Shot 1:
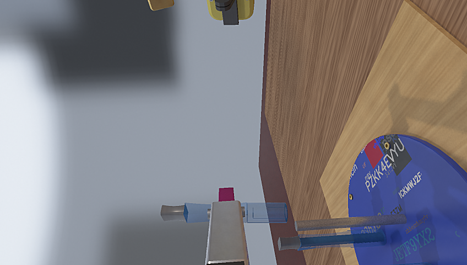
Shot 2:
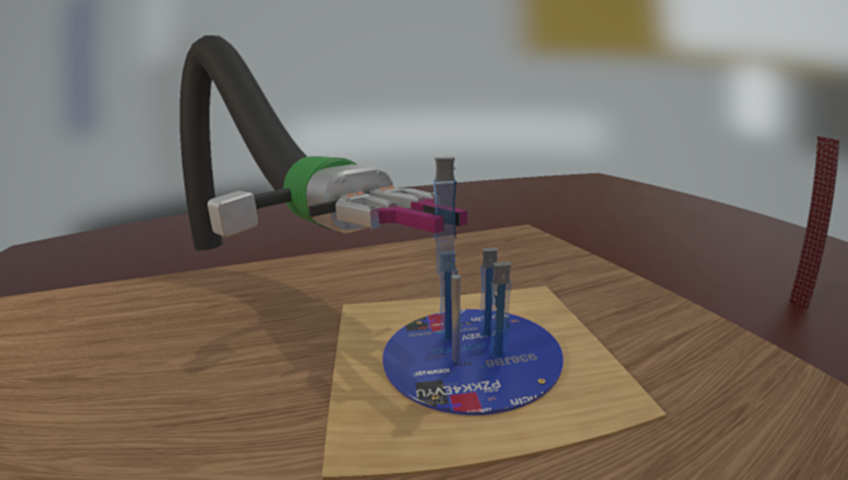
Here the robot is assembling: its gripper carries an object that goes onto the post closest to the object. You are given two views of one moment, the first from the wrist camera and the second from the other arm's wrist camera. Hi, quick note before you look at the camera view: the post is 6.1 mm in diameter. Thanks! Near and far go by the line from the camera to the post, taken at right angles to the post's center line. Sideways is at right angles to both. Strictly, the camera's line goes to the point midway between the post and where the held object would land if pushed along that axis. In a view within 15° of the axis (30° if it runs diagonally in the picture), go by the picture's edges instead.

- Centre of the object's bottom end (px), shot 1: (285, 212)
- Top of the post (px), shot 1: (296, 226)
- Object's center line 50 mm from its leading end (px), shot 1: (205, 213)
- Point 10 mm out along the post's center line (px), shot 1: (280, 227)
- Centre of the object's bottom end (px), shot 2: (444, 271)
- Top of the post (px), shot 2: (455, 276)
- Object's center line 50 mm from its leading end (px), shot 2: (444, 199)
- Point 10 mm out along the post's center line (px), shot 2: (455, 263)
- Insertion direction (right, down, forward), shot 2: [0.04, 0.95, 0.30]
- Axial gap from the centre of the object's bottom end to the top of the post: 6.6 mm
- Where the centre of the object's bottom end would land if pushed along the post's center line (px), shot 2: (445, 280)
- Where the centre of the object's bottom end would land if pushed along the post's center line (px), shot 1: (296, 211)
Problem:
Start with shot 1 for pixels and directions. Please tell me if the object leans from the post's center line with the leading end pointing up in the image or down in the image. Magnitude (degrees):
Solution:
Down, 3 degrees
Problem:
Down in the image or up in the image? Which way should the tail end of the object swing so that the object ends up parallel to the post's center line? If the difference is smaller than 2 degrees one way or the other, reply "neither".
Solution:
Down
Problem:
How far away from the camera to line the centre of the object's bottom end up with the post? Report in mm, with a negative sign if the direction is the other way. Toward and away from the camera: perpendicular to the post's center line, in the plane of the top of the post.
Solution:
5.9
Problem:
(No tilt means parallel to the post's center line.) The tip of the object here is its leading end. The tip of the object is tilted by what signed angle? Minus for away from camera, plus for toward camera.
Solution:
+2°
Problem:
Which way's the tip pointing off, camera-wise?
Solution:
Toward the camera.
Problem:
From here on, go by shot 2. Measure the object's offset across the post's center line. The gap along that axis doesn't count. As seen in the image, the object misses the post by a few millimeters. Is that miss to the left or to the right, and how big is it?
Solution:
To the left, 7.4 mm
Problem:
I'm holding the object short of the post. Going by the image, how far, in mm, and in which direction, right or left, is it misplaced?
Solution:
7.4 mm, left
